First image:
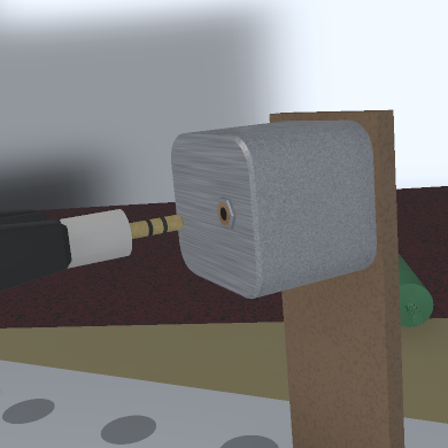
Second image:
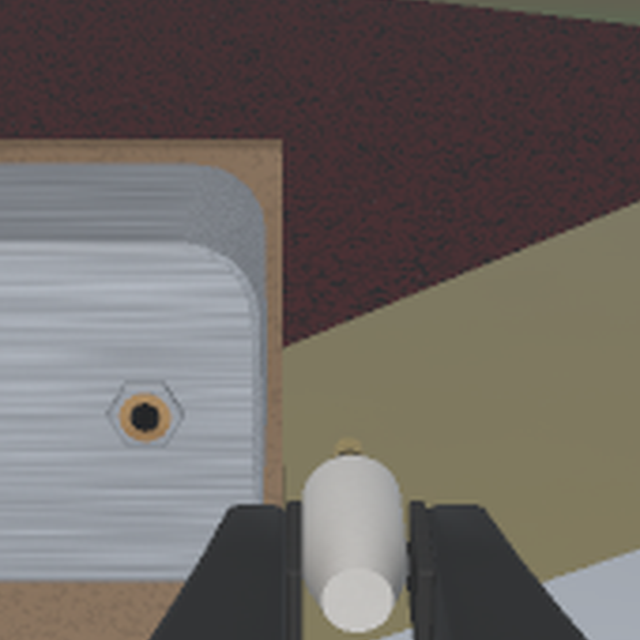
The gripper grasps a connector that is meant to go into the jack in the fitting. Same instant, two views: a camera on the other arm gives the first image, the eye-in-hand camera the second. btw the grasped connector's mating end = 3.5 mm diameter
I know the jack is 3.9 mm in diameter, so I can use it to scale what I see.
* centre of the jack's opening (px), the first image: [223, 213]
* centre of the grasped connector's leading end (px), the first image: [181, 221]
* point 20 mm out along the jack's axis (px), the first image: [158, 226]
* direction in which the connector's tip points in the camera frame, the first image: [0.88, -0.17, 0.45]
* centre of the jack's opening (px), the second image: [145, 417]
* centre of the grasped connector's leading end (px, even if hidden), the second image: [348, 450]
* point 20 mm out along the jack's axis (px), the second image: [131, 480]
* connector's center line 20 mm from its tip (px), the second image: [352, 524]
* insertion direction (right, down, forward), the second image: [0.00, -0.43, 0.90]
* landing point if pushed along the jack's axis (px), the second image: [343, 376]
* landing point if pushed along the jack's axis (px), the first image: [271, 204]
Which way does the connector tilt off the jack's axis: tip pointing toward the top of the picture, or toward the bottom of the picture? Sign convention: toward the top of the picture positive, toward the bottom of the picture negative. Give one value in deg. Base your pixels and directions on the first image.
0
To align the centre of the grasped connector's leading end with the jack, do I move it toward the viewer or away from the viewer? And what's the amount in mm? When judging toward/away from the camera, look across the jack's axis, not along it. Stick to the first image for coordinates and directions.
25.4 mm away
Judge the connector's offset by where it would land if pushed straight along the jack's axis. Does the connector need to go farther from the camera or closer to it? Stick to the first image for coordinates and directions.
Farther from the camera, by 25.4 mm.
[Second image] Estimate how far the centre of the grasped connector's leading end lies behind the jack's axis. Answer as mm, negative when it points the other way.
-7.7
